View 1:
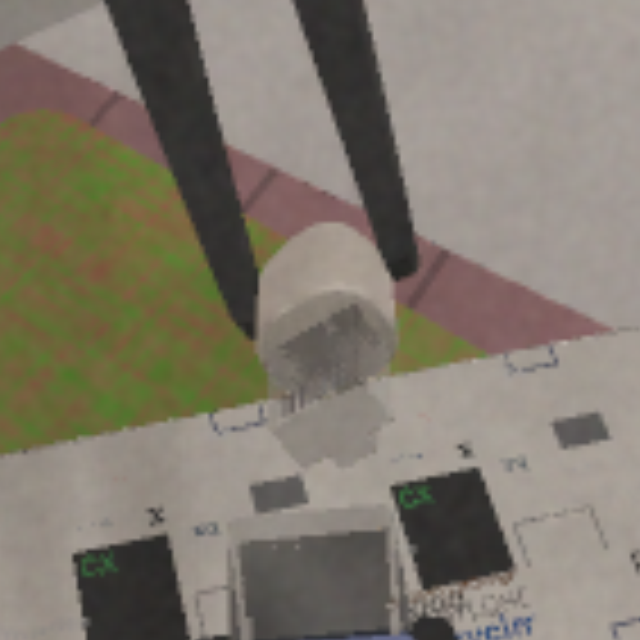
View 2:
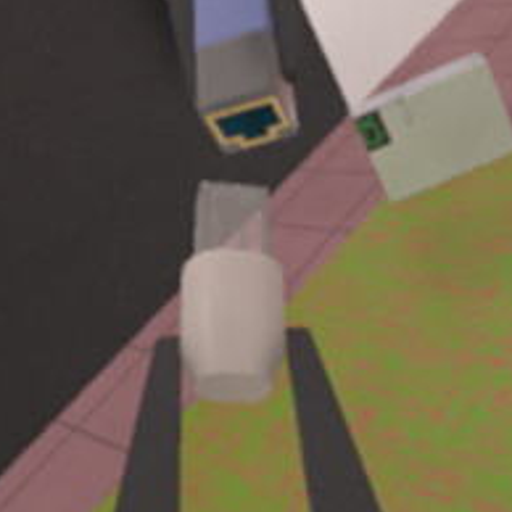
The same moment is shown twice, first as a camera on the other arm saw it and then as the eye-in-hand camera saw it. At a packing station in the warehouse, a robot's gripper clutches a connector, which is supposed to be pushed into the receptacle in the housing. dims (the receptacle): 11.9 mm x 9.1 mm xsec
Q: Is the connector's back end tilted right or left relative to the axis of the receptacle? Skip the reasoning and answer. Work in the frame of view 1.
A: Right
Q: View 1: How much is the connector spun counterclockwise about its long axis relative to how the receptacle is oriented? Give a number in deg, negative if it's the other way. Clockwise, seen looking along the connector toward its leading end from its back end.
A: -30
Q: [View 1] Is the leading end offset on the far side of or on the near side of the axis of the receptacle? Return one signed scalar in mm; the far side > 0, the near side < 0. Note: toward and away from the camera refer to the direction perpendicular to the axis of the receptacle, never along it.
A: -3
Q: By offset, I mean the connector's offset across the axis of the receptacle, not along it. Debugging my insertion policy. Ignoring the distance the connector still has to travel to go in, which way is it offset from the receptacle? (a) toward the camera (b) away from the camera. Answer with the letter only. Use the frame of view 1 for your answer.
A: a
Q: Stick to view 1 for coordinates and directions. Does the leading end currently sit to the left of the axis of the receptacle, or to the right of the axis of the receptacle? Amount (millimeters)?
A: 3 mm right
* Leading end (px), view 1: (330, 425)
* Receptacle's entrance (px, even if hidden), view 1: (315, 573)
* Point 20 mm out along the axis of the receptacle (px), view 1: (304, 445)
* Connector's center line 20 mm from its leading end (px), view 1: (326, 322)
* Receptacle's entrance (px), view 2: (248, 121)
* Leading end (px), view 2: (232, 195)
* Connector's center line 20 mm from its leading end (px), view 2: (232, 299)
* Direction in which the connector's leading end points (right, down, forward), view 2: [0.01, -0.69, 0.72]
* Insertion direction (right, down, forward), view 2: [-0.04, -0.68, 0.73]
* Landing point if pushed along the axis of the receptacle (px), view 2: (227, 115)
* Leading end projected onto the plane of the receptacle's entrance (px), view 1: (344, 543)
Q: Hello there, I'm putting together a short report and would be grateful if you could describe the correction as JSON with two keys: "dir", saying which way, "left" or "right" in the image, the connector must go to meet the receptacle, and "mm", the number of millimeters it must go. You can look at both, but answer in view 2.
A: {"dir": "right", "mm": 4}
